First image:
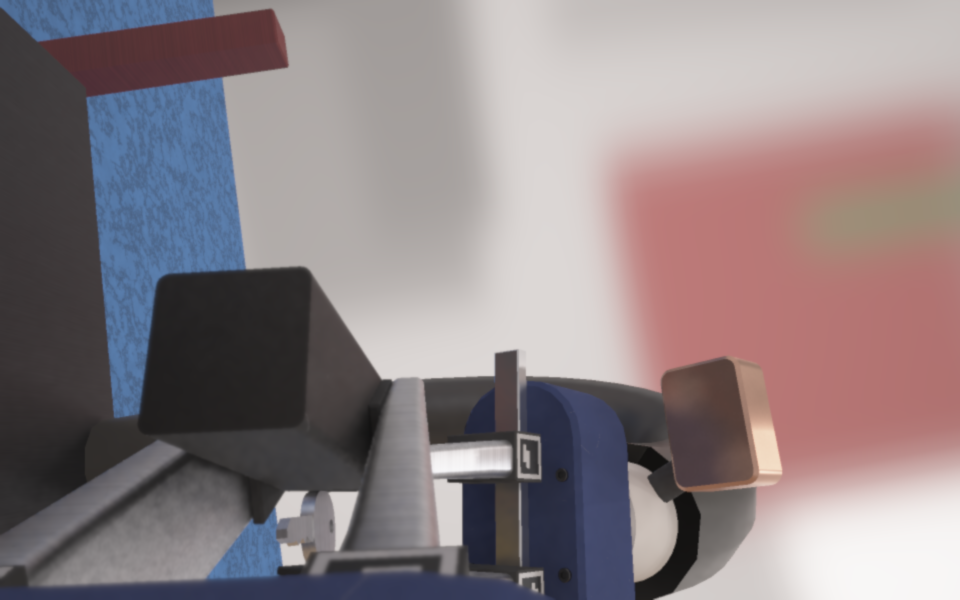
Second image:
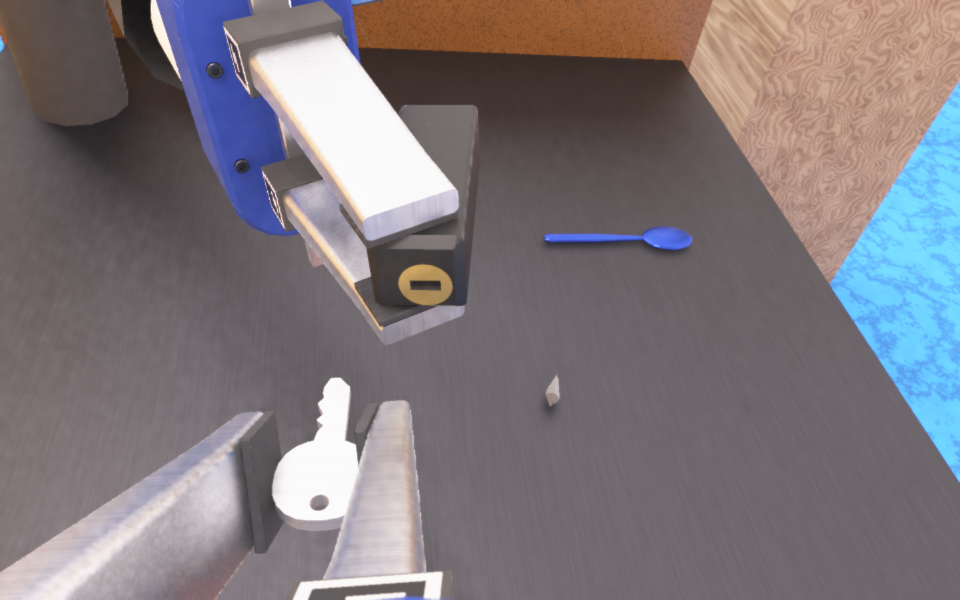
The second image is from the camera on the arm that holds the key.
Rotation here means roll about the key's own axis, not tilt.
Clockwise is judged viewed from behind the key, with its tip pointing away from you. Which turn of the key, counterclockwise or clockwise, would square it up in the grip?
Counterclockwise
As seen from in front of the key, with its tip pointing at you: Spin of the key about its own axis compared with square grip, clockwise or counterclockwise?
Counterclockwise
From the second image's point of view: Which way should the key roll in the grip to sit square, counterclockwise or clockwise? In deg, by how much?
6° counterclockwise
